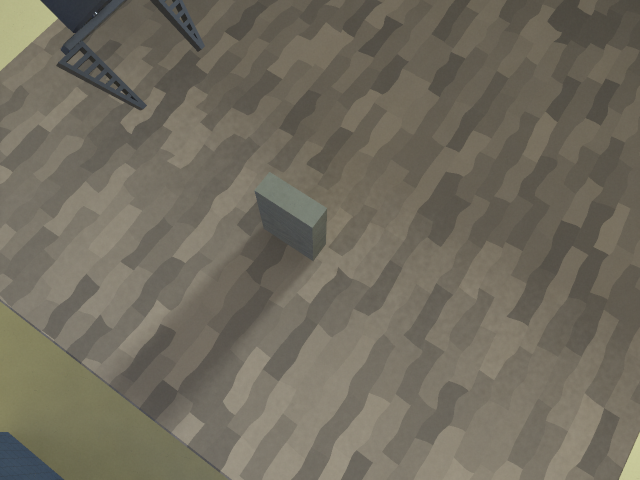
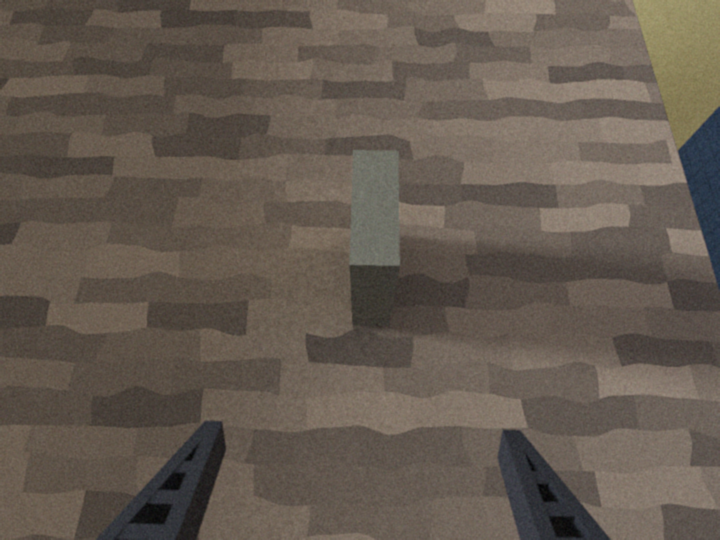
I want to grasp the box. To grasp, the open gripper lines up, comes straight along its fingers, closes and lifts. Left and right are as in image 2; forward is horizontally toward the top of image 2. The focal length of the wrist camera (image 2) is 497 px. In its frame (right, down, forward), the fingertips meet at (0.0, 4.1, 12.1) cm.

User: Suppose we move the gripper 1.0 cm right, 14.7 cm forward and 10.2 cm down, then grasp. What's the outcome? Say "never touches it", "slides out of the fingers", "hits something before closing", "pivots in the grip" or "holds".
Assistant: holds
